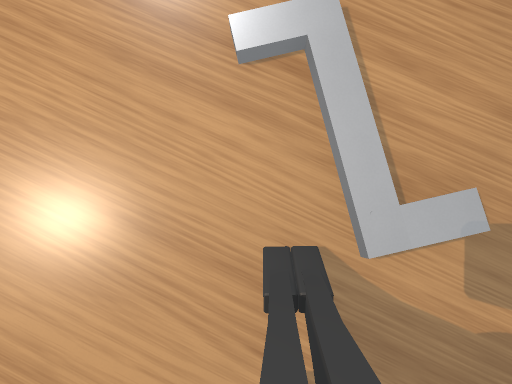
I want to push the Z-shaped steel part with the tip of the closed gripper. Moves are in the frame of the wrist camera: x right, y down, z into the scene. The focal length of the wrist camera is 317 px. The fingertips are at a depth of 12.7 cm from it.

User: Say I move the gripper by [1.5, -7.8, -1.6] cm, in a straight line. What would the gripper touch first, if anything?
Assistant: Nothing
